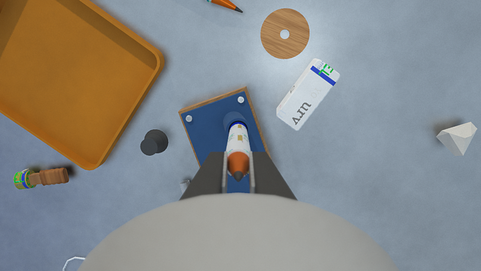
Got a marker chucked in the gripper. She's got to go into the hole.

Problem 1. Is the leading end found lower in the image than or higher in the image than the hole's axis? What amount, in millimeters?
0.0 mm
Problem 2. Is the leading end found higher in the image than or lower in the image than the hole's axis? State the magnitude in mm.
0.0 mm
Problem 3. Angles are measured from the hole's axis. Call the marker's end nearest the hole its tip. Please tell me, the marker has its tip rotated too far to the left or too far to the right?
Too far to the right.
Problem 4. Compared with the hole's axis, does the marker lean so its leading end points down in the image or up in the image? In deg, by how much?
2° down
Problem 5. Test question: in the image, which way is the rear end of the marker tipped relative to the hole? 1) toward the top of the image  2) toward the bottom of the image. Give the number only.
1
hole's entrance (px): [238, 130]
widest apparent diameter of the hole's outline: 20 px
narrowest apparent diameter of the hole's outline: 19 px
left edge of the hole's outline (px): [228, 130]
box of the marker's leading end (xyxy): [231, 123, 245, 137]
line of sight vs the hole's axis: 10°
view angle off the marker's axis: 7°
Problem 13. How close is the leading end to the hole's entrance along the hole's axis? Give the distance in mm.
Can't tell exactly from nearly end-on: about 0 to 5 mm. A side view would settle it.
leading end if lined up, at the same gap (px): [238, 130]
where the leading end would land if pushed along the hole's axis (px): [238, 130]
